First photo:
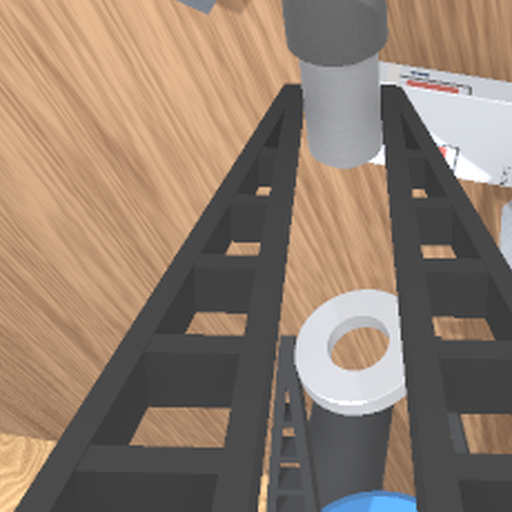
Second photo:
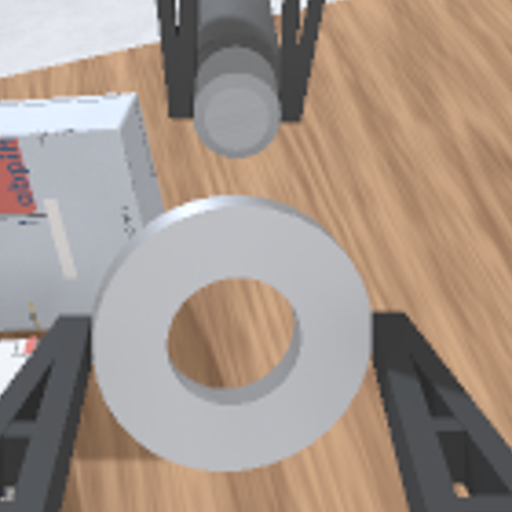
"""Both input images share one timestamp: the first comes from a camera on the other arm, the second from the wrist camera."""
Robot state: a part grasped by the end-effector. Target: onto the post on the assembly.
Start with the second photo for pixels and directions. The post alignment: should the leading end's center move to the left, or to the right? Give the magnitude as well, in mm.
1.5 mm right
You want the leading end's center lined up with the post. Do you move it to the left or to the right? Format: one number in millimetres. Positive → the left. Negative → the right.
-1.5
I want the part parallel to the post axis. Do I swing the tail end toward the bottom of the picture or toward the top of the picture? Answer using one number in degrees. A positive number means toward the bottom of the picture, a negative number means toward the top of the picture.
0
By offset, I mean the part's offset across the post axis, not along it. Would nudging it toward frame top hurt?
No
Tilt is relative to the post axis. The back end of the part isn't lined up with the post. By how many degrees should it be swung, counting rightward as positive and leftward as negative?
-9°
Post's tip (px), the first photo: (346, 150)
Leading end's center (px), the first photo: (358, 342)
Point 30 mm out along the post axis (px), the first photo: (354, 257)
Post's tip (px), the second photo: (236, 119)
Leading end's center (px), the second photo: (228, 327)
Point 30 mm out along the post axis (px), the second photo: (238, 169)
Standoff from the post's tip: 68.6 mm
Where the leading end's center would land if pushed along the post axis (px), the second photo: (227, 166)
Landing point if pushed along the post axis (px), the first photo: (339, 124)
